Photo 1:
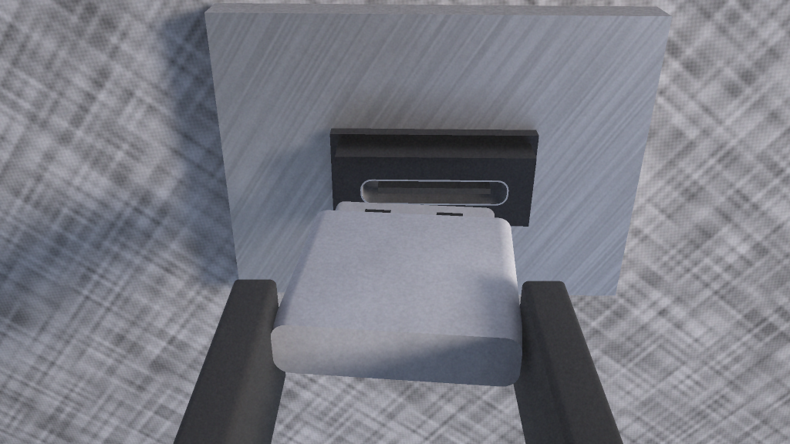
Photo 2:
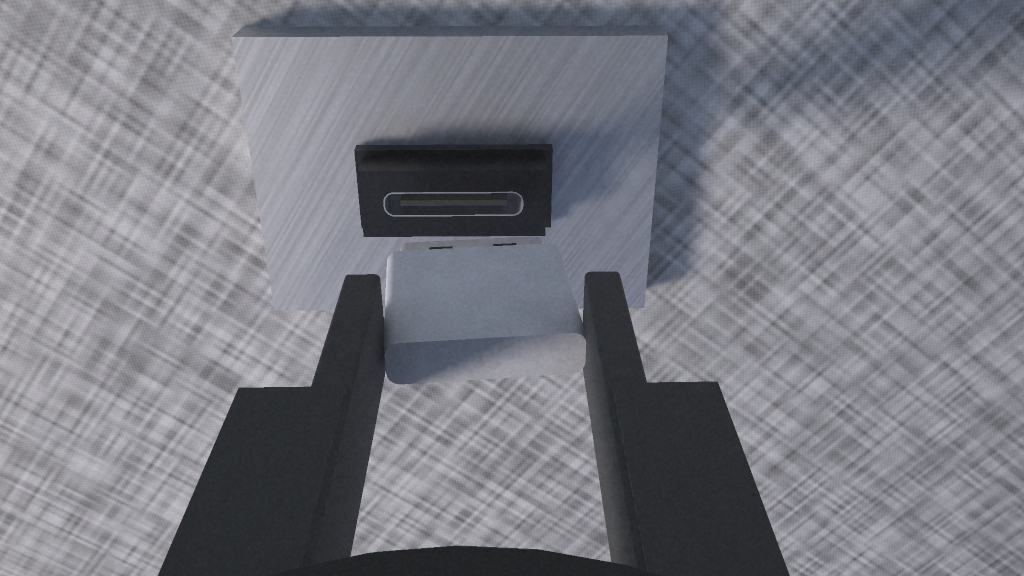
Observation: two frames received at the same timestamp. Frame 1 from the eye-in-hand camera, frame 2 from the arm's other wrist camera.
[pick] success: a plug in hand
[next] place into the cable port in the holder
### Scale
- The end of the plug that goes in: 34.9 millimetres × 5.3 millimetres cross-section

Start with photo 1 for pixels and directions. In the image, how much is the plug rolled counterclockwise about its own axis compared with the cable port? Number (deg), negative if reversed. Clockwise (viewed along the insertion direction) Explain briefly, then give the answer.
Across its leading end, its midline runs from (336, 211) to (494, 218)
Matched to the cable port, that would run from (336, 210) to (494, 218)
So it's rolled about 0°
Answer: 0
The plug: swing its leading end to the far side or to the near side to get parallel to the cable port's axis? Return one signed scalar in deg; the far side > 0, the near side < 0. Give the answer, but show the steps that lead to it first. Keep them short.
Leading end at (414, 214)
30 mm back along its center line: (403, 292)
If it were straight, that would be at (417, 294)
The difference has a component of 1.8 px to the near side
At about 4.5 px/mm, that's 1.8 / 4.5 = 0.4 mm
Its tail end leans asin(0.4 / 30) = 1° that way, so its leading end points to the far side
Answer: -1
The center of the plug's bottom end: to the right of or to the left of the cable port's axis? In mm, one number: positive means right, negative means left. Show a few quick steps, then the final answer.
Leading end at (414, 214), cable port at (434, 192)
Gap along the axis ≈ 18.2 mm
Pushed straight in, it lands at (413, 178)
Its miss has a component of 20.1 px left
Scale that way ≈ 4.09 px/mm
Offset = 20.1 / 4.09 = 4.9 mm
Answer: -4.9
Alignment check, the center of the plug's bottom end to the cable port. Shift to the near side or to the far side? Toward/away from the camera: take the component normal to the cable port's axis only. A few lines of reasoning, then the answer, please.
Photo 1: leading end at (414, 214), cable port at (434, 192)
Photo 2: leading end at (472, 248), cable port at (453, 204)
Let g be the gap along the axis, d the offset away from photo 1's camera, and s the offset to the right in photo 1
s ≈ -4.9 mm
In photo 1 it looks 4.5 mm out along the axis: 0.46 g + 0.89 d + 0.03 s = 4.5
In photo 2 it looks 10.3 mm out along the axis: 0.41 g - 0.89 d + 0.19 s = 10.3
Solving: g = 18.3 mm, d = -4.2 mm
Answer: far side
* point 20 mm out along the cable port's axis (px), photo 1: (438, 233)
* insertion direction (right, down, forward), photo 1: [0.01, -0.49, 0.87]
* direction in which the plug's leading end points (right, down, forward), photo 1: [0.09, -0.48, 0.87]
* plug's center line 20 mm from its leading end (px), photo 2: (477, 289)
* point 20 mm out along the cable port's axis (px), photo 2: (449, 238)
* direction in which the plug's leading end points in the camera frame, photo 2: [-0.10, -0.50, 0.86]
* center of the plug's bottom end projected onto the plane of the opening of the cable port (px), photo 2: (473, 216)
